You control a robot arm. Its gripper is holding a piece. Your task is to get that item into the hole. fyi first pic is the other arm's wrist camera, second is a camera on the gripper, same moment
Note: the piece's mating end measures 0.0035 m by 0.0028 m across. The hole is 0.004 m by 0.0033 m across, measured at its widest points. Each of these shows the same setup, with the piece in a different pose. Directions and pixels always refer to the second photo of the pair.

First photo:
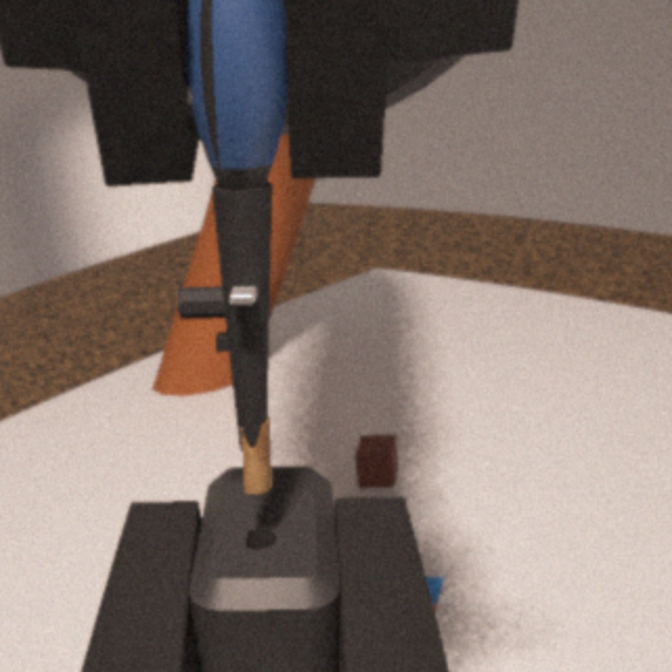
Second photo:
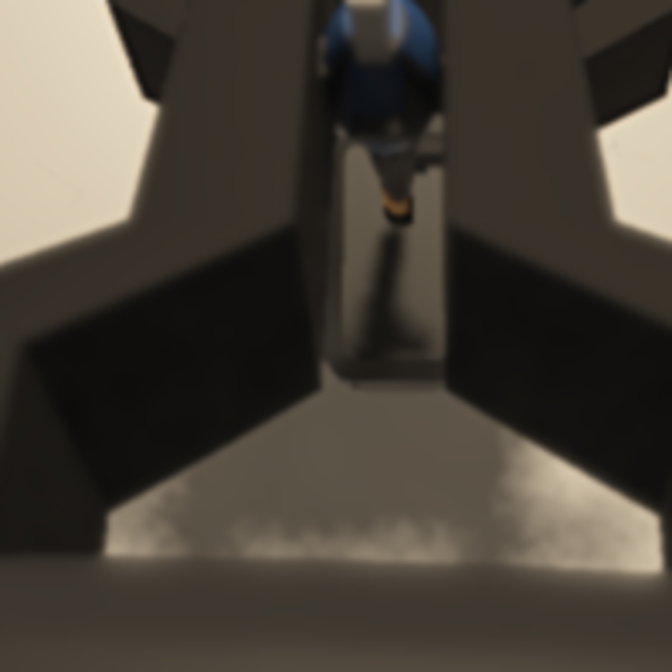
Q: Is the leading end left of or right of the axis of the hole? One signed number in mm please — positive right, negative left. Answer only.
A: 0.0
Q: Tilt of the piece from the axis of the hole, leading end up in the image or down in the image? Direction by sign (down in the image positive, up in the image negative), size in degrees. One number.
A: 0
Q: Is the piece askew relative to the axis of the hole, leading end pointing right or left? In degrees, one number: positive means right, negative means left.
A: 0
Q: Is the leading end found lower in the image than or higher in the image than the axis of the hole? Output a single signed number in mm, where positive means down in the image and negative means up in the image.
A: 0.0
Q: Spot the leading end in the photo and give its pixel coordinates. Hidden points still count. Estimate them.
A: (400, 197)

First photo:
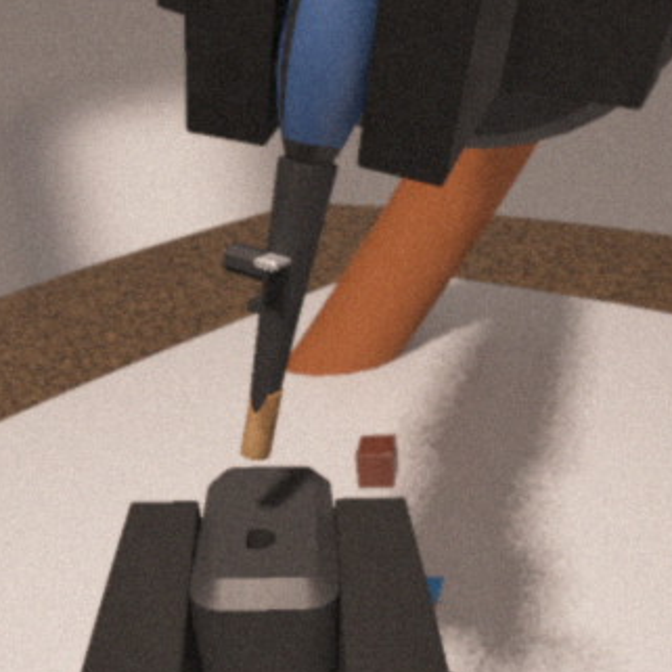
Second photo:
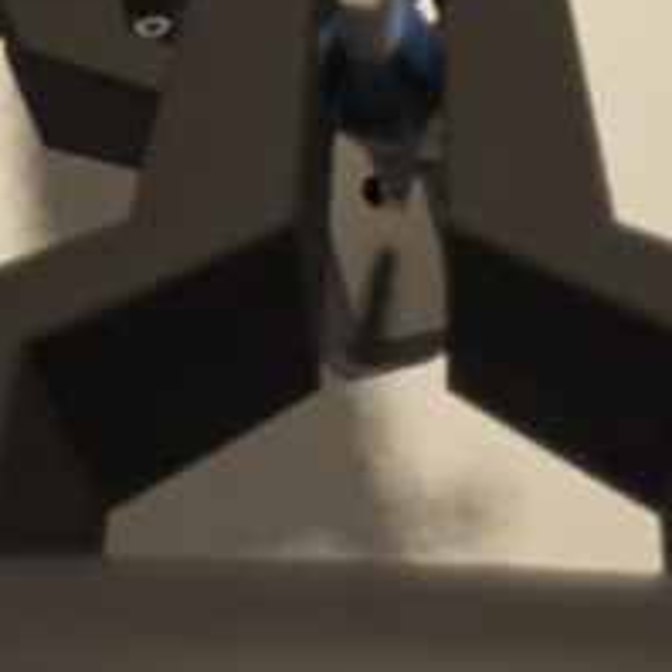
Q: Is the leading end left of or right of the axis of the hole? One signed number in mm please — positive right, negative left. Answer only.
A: 1.0
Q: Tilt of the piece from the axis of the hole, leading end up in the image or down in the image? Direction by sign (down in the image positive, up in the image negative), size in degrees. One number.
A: -2
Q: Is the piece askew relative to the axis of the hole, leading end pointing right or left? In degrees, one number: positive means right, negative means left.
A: 11
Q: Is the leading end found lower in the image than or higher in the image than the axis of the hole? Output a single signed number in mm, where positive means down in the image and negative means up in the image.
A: 2.9
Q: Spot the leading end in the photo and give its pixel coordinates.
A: (400, 197)

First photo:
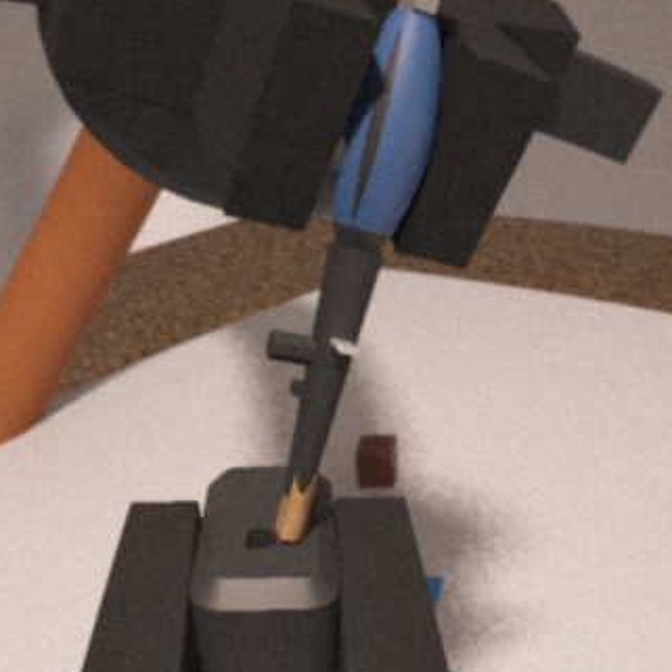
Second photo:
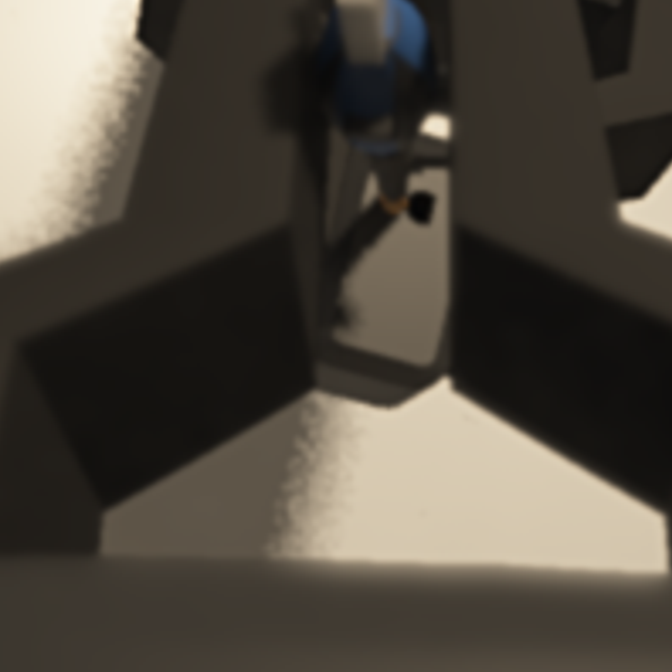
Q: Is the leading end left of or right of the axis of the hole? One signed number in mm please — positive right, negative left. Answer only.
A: -3.0
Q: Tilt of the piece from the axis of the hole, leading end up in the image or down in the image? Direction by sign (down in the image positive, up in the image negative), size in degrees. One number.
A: -6
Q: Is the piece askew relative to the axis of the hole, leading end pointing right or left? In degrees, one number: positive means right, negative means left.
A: 16
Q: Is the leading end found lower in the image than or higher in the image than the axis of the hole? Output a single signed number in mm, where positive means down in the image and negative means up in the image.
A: -0.7
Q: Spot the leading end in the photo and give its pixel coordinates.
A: (396, 197)

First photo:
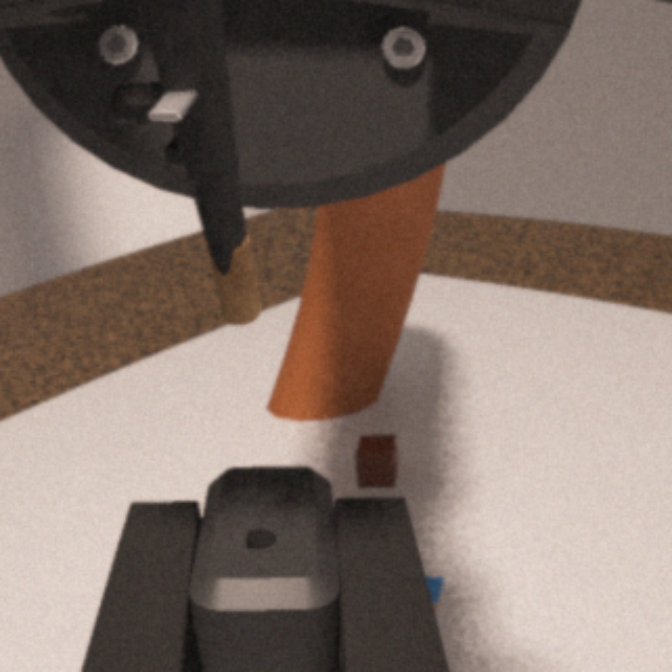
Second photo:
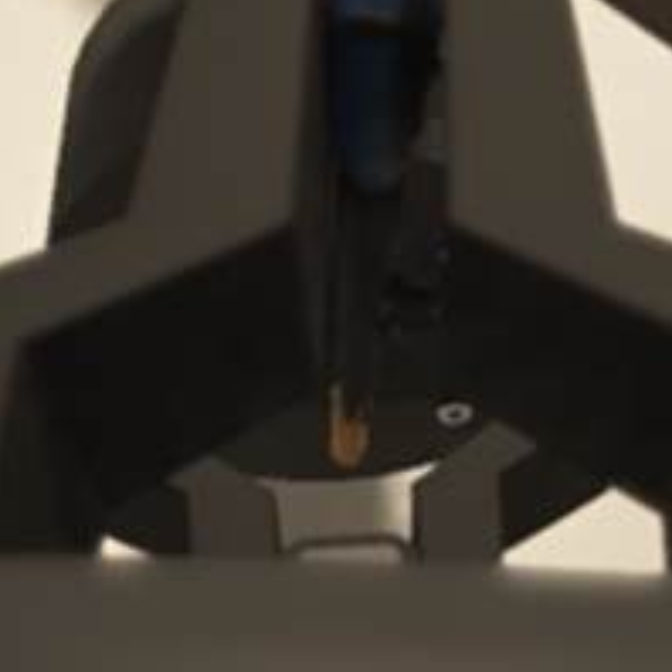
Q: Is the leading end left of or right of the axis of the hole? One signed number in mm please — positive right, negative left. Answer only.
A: -0.3
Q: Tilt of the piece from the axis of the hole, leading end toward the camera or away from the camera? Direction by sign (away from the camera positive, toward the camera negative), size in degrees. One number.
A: -23
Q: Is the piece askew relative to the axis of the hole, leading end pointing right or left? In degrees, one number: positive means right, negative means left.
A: -4
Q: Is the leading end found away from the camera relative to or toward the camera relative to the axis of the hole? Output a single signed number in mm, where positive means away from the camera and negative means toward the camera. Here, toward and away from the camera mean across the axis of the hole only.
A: 7.7
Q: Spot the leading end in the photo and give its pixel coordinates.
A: (350, 452)

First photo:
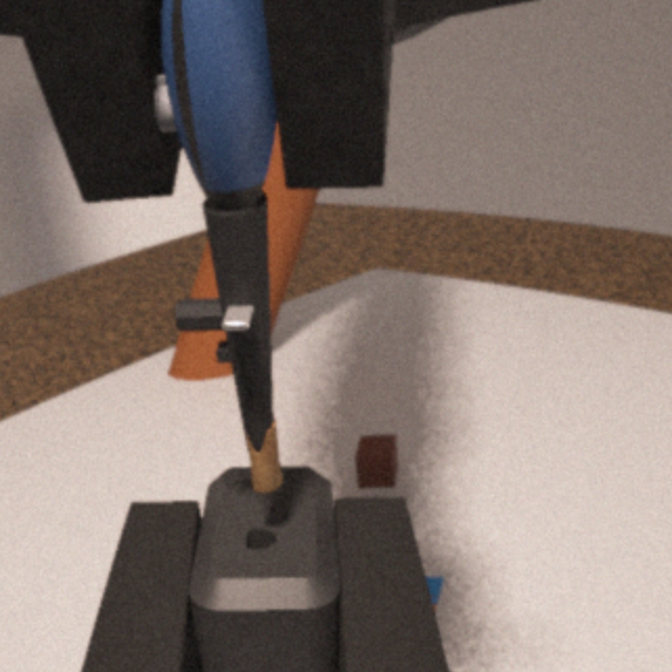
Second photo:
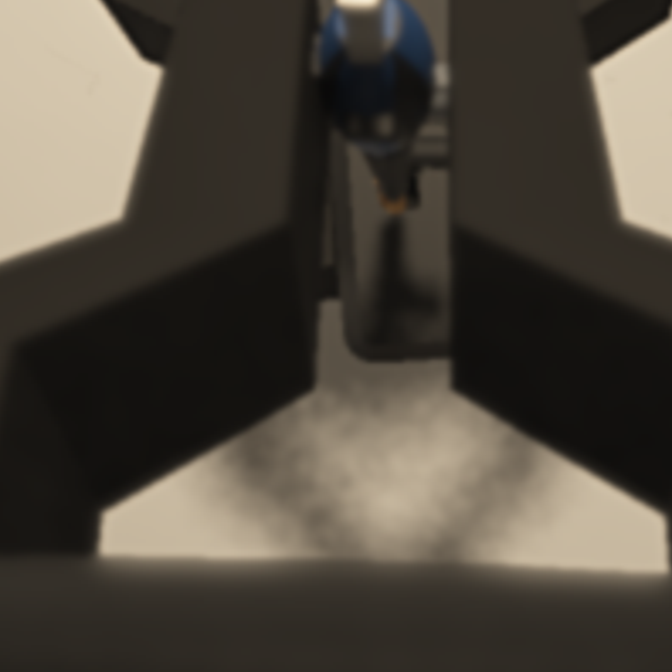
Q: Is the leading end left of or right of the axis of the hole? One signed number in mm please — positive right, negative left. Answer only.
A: -0.9
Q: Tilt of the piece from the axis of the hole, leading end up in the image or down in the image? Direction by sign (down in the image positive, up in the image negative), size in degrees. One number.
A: 11
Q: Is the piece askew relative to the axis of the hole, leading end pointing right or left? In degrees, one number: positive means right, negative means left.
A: -2
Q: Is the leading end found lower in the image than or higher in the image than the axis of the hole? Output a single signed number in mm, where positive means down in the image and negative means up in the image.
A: 0.7
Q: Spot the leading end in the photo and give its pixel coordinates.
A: (396, 197)
